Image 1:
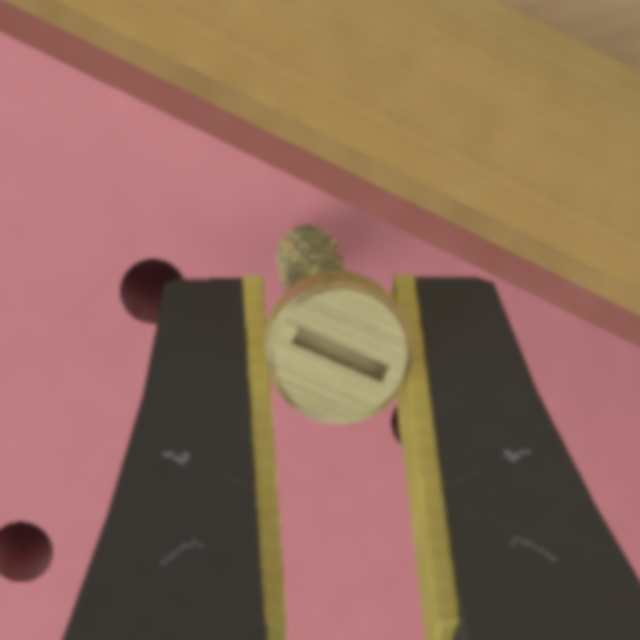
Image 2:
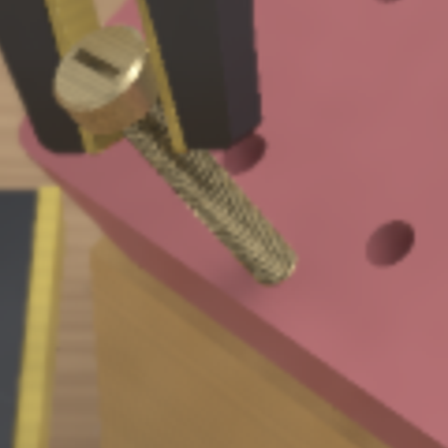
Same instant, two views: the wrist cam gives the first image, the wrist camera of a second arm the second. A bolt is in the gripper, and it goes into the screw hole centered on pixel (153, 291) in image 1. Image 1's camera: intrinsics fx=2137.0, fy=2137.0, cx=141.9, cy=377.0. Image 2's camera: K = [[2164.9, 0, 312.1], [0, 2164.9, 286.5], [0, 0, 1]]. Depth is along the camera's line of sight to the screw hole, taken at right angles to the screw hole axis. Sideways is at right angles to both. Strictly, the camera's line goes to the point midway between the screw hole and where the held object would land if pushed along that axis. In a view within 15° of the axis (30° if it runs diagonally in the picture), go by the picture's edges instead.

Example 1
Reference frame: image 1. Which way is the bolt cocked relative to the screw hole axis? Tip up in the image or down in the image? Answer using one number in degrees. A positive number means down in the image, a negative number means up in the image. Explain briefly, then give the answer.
Tip at [306, 253]
30 mm back along its center line: [335, 340]
If it were straight, that would be at [342, 344]
The difference has a component of 3.5 px up in the image
At about 14.67 px/mm, that's 3.5 / 14.67 = 0.2 mm
Its rear end leans asin(0.2 / 30) = 0° that way
=> 0
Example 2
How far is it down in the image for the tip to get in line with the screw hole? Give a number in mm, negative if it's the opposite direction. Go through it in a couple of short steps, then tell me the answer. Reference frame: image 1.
Tip at [306, 253], screw hole at [153, 291]
Gap along the axis ≈ 0.2 mm
Pushed straight in, it lands at [306, 253]
Its miss has a component of 37.9 px up in the image
Scale that way ≈ 12.24 px/mm
Offset = 37.9 / 12.24 = 3.1 mm
=> +3.1
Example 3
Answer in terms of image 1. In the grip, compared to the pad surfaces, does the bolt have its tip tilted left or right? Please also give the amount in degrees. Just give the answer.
Right, 1°
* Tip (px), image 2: [276, 267]
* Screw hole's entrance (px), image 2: [389, 243]
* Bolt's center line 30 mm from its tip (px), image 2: [119, 89]
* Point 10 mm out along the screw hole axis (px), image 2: [342, 185]
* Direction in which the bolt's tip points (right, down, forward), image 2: [0.46, 0.52, 0.72]
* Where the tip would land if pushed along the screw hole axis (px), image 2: [277, 268]
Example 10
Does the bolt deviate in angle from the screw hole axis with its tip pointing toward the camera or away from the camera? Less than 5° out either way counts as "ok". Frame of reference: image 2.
ok
